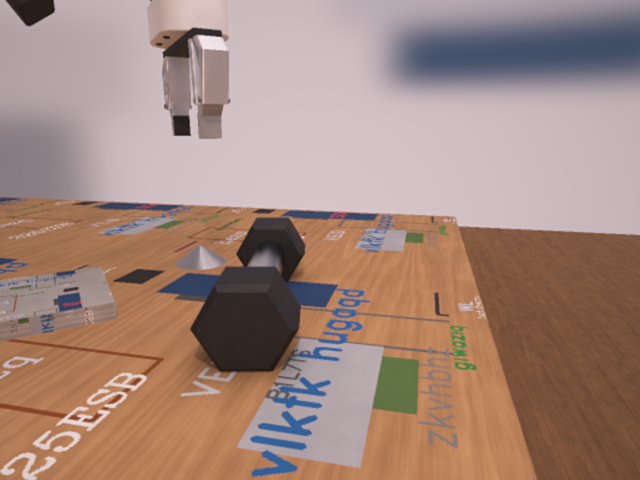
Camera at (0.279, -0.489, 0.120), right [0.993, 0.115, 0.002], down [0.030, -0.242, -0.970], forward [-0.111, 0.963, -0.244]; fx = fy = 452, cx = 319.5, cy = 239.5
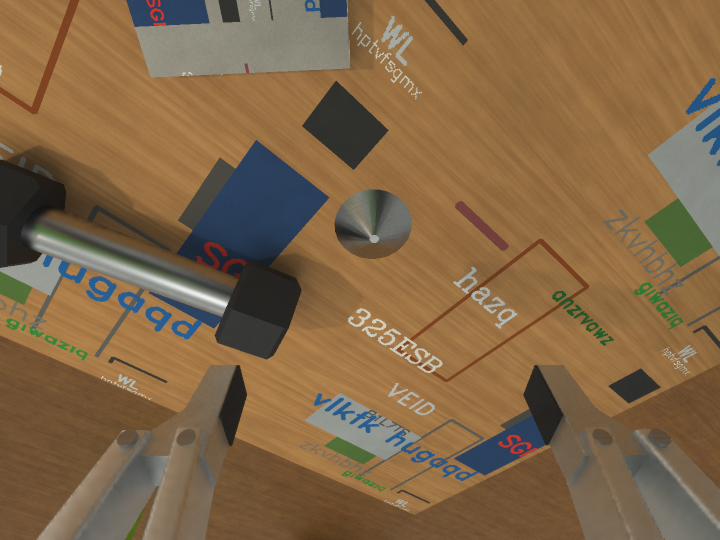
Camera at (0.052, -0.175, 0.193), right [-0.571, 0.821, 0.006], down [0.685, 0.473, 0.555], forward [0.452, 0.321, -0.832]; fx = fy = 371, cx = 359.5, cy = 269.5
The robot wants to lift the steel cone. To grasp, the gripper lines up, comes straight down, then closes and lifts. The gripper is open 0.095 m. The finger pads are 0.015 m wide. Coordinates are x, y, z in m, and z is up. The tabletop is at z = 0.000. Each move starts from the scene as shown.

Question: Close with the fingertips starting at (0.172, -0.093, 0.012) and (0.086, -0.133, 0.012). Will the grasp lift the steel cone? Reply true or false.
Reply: false

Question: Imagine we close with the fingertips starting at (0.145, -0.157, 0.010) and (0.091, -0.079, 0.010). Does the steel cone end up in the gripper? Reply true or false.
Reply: false
